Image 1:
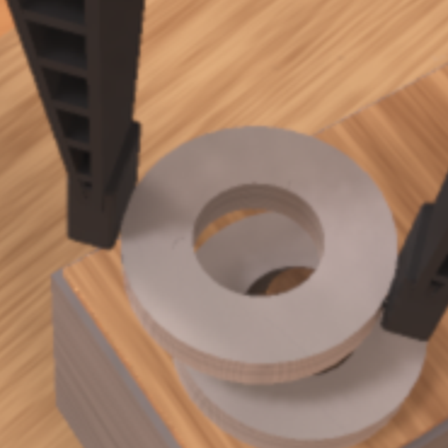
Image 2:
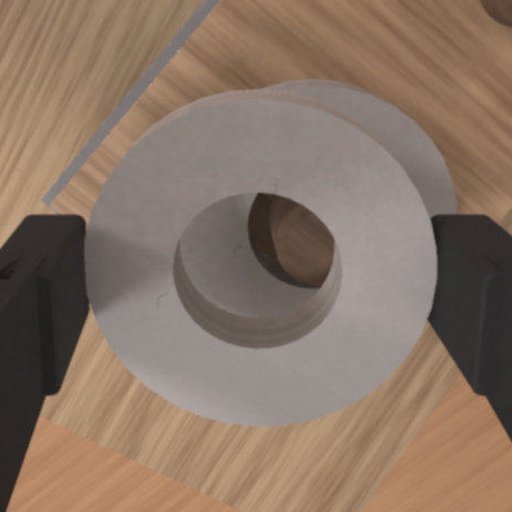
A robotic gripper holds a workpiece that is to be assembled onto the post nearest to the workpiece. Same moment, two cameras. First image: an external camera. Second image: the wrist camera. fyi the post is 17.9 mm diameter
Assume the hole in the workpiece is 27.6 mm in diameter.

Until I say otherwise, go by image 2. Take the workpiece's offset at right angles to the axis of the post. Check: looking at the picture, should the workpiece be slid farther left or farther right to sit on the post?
Farther right

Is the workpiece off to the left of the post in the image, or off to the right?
It's off to the left.

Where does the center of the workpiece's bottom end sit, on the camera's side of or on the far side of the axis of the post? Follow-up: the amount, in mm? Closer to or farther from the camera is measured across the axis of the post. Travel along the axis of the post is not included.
6 mm to the camera's side

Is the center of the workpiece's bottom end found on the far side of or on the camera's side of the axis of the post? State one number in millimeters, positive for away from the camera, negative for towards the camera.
-6

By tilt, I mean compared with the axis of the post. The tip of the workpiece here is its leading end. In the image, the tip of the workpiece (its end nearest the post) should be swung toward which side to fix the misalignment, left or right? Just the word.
left

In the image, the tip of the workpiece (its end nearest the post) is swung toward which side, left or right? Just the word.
right
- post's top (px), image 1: (307, 298)
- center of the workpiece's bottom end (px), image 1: (255, 263)
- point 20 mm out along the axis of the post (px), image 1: (324, 253)
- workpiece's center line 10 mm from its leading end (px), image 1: (258, 239)
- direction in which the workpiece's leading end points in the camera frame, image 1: [0.02, 0.46, 0.89]
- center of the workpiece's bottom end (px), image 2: (256, 247)
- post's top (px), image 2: (324, 246)
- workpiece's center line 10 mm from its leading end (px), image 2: (256, 272)
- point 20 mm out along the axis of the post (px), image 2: (346, 298)
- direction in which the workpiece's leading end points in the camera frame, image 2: [0.07, -0.22, 0.97]
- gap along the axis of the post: 5 mm
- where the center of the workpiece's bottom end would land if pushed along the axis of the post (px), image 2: (254, 236)
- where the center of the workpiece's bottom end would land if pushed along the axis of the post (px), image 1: (252, 274)

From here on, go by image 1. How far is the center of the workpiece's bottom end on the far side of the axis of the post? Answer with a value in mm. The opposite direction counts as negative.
2

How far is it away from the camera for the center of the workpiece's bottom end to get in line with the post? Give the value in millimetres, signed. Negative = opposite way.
-2
